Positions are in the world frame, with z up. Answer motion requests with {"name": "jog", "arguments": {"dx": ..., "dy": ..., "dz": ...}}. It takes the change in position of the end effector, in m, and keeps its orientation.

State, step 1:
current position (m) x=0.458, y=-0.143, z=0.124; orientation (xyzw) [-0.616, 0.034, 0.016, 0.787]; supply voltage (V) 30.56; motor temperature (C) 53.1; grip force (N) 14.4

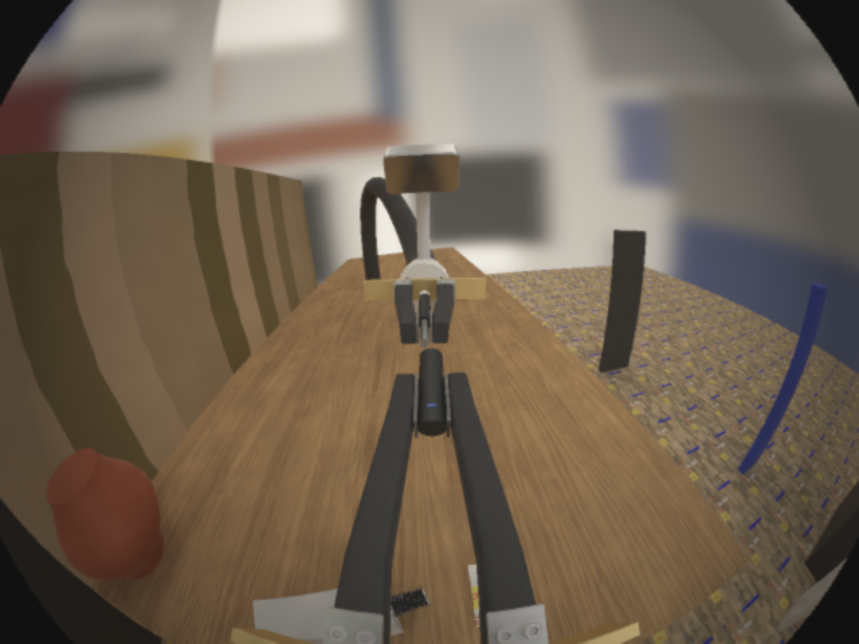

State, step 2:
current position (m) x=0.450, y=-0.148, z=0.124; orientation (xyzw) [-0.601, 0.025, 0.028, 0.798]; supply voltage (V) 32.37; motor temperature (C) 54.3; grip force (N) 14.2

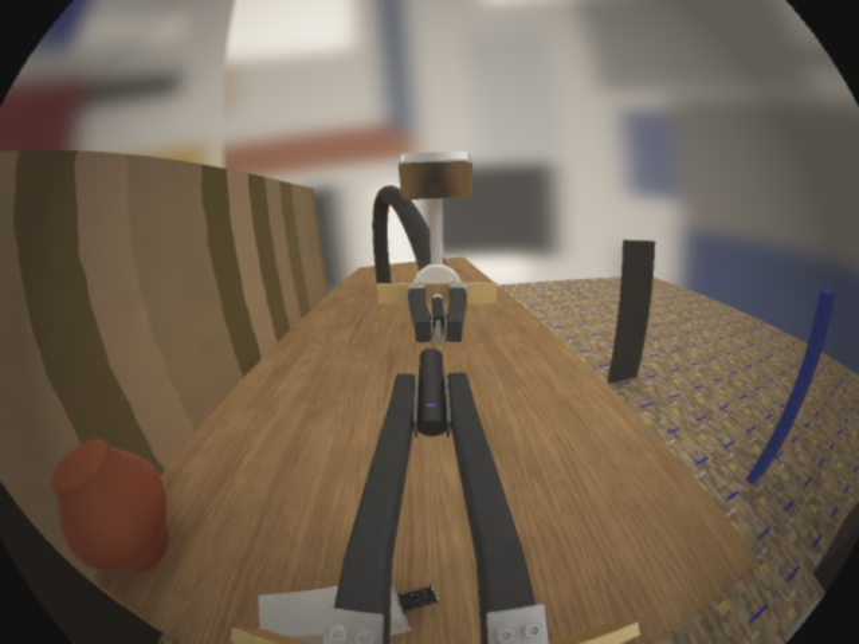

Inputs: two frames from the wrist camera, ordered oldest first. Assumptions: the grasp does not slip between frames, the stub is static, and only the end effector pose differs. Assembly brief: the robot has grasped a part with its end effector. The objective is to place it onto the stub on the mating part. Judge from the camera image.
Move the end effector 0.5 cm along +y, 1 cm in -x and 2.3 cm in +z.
{"name": "jog", "arguments": {"dx": -0.010, "dy": 0.005, "dz": 0.023}}
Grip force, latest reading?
14.2 N
